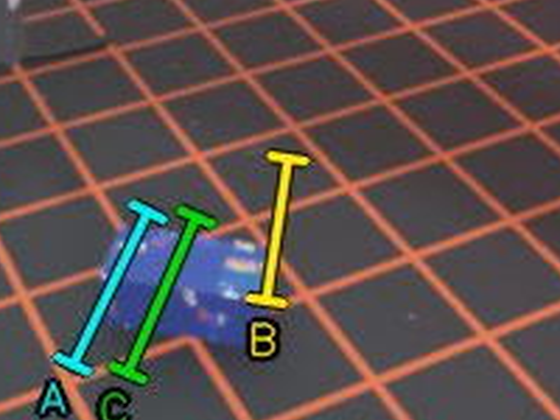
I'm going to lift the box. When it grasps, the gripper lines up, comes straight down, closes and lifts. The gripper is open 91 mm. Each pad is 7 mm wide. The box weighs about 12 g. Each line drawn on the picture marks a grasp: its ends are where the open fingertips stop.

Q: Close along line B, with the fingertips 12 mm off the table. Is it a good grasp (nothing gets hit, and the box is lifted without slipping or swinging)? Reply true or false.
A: false
